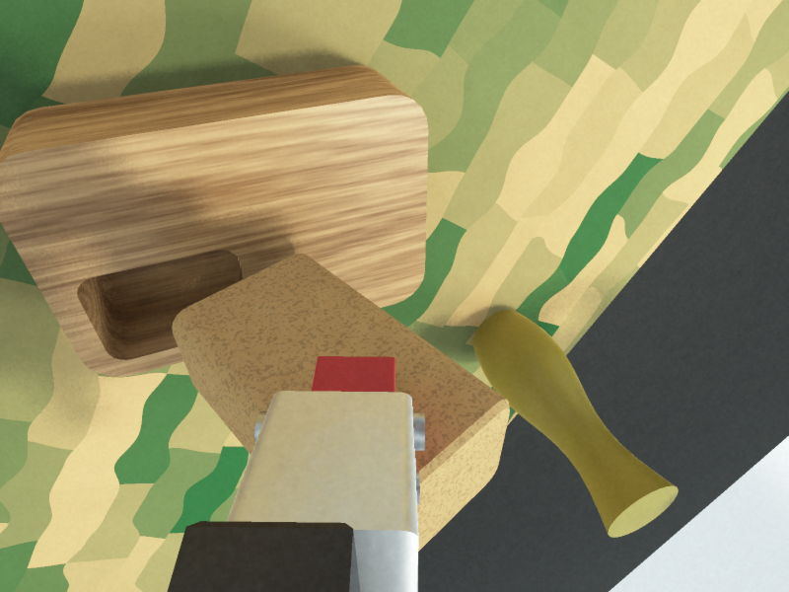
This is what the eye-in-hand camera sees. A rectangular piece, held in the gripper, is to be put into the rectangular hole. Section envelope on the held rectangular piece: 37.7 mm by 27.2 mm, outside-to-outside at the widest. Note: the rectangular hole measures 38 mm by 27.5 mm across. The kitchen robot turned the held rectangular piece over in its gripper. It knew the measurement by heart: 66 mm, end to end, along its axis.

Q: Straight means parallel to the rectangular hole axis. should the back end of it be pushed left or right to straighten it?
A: left
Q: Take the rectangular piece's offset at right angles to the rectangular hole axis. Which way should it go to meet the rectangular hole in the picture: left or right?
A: Left
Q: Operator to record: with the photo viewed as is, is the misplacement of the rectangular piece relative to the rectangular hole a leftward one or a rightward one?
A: Rightward
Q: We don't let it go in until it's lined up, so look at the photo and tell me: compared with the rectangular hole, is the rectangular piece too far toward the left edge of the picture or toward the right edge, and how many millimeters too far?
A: Toward the right edge, 18 mm
